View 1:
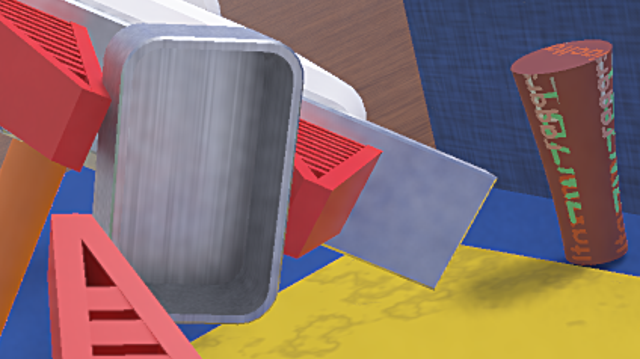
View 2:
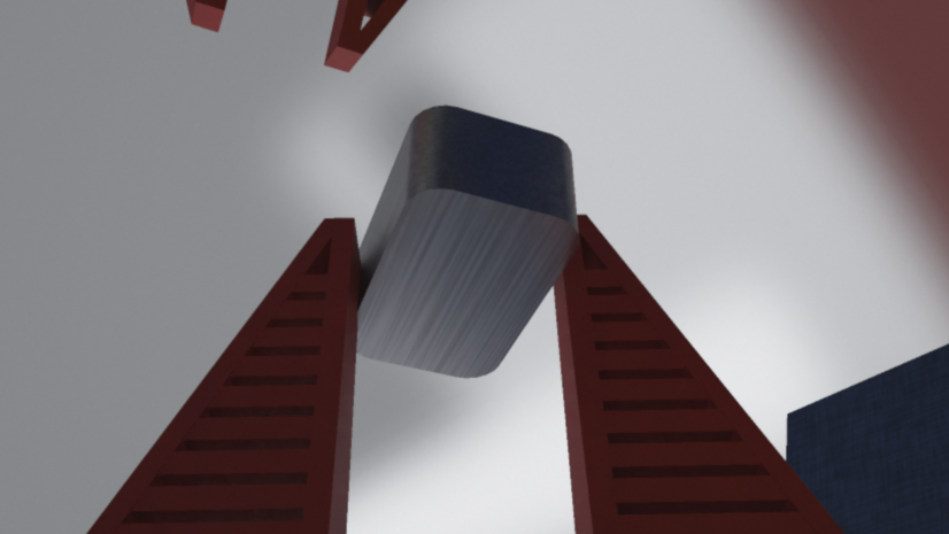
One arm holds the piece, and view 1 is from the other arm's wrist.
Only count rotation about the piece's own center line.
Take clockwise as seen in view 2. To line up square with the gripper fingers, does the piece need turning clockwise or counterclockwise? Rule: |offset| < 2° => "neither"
Counterclockwise
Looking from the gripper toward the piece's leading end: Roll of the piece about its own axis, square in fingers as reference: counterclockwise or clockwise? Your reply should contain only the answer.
Clockwise
